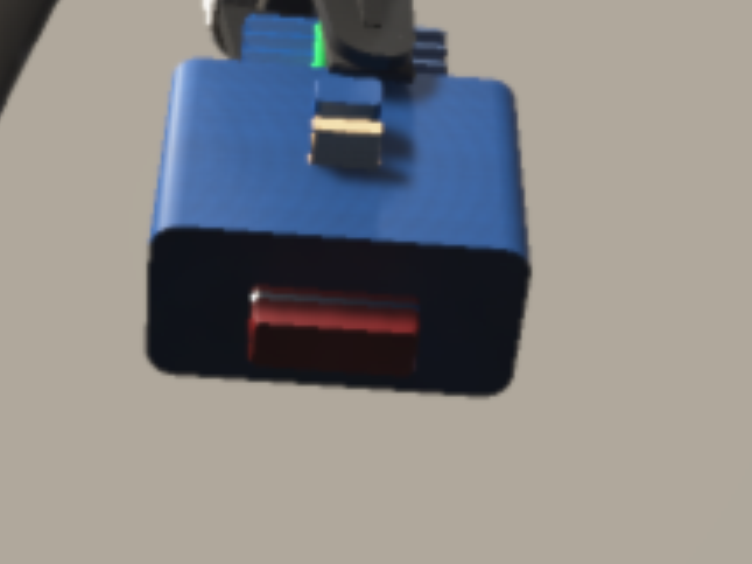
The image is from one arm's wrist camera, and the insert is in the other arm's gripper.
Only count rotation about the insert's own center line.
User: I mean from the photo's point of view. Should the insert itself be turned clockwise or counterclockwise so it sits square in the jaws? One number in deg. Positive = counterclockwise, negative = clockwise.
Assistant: -8.7
